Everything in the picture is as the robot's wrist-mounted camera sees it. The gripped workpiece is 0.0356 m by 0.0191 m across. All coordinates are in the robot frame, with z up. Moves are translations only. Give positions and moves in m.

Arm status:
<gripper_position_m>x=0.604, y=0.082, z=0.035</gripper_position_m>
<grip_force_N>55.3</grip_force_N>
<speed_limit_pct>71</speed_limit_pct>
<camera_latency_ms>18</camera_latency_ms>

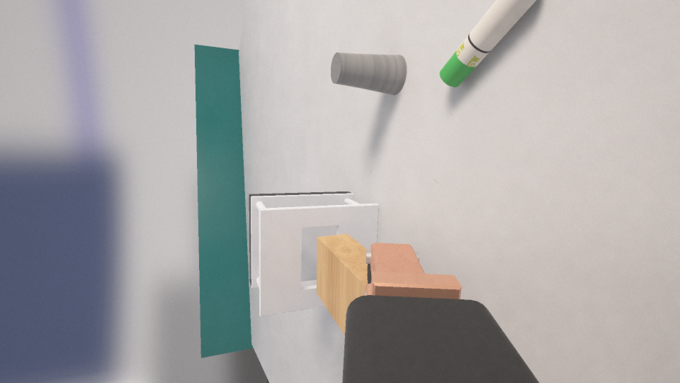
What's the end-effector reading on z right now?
0.035 m
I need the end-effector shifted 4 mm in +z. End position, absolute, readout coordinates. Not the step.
x=0.604, y=0.082, z=0.039
